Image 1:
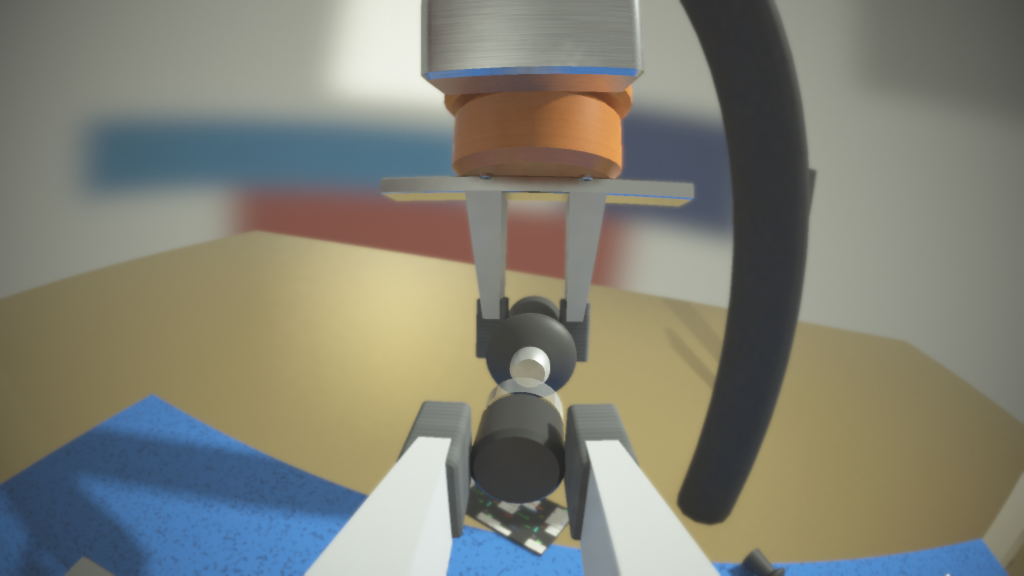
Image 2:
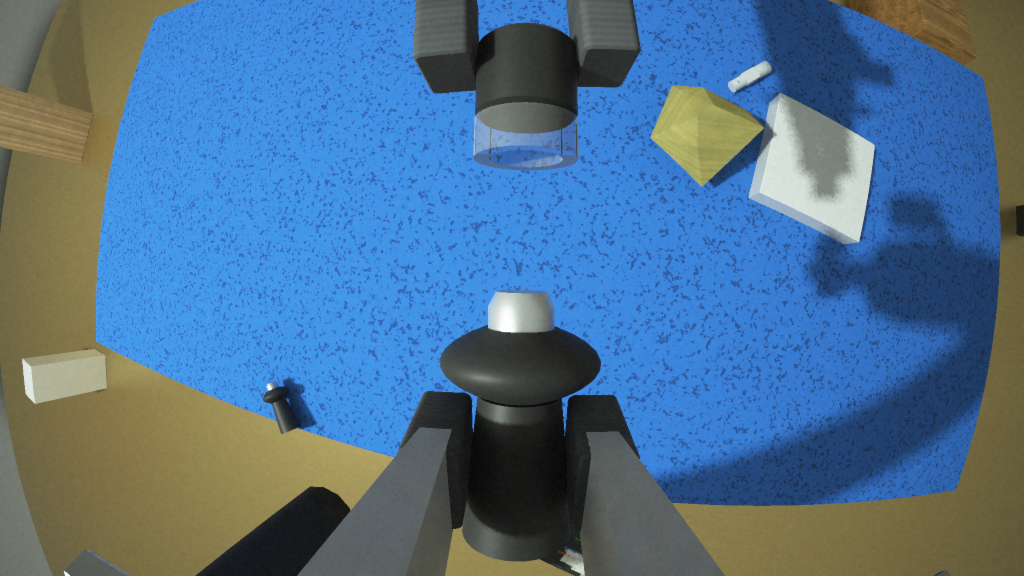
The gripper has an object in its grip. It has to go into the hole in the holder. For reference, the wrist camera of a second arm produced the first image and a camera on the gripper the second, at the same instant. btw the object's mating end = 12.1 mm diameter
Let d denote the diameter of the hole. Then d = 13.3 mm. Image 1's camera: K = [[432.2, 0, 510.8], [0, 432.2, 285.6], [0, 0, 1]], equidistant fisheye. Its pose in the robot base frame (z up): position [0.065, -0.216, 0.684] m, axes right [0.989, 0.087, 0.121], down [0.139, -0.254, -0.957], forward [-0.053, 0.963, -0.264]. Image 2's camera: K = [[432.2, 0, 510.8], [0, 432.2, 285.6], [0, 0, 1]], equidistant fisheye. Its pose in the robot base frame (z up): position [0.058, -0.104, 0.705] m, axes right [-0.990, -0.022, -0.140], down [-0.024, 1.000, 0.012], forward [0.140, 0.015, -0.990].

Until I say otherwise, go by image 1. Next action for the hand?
It's lined up and straight, so push it straight in.
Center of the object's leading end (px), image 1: x=529, y=373
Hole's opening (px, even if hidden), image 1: x=523, y=412
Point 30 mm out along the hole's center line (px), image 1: x=528, y=364
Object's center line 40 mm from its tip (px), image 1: x=533, y=330
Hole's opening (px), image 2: x=525, y=159
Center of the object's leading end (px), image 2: x=521, y=291
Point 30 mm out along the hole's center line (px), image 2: x=523, y=324
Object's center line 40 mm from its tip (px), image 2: x=517, y=490
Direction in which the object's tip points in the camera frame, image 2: [0.02, -1.00, -0.05]
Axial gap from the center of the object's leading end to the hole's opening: 24 mm
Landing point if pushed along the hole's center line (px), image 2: x=523, y=159
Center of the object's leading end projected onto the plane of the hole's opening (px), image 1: x=524, y=413
